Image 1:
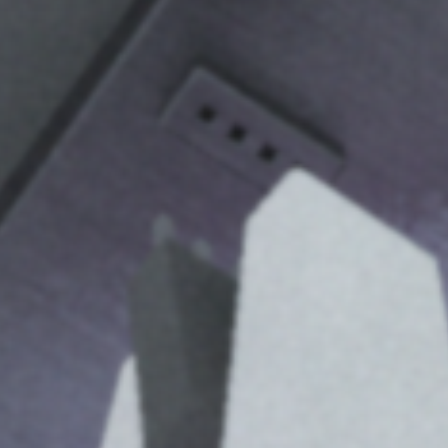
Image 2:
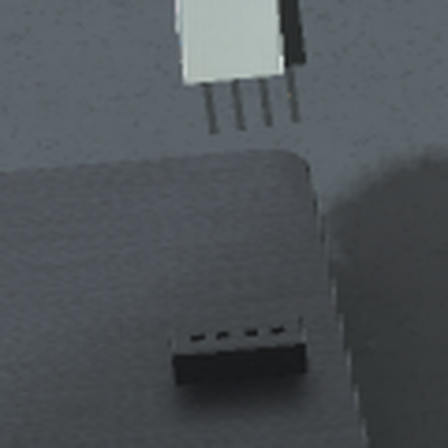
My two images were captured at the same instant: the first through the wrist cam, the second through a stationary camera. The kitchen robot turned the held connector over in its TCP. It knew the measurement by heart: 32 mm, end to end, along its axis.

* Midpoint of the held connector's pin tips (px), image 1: [219, 258]
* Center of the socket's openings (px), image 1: [252, 145]
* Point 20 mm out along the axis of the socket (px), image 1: [258, 231]
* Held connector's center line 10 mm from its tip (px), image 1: [233, 317]
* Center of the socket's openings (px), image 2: [237, 333]
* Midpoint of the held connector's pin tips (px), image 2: [255, 126]
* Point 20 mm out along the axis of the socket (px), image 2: [228, 198]
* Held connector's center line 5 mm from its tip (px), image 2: [250, 92]
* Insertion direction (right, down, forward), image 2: [0.03, 0.77, 0.63]
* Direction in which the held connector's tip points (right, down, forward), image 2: [0.10, 0.72, 0.69]
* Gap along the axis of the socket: 30.1 mm
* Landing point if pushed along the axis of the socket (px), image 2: [267, 330]
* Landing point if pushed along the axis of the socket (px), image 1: [218, 122]

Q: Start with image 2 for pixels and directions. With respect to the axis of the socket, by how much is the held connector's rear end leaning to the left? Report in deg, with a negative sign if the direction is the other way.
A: 4

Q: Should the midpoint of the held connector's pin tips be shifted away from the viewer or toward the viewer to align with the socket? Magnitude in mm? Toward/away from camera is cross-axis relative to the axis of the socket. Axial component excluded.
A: 0.2 mm toward

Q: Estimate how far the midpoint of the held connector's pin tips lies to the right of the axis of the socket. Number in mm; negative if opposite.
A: 4.0

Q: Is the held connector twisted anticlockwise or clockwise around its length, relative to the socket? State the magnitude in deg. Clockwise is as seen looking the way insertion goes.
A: 2 deg clockwise
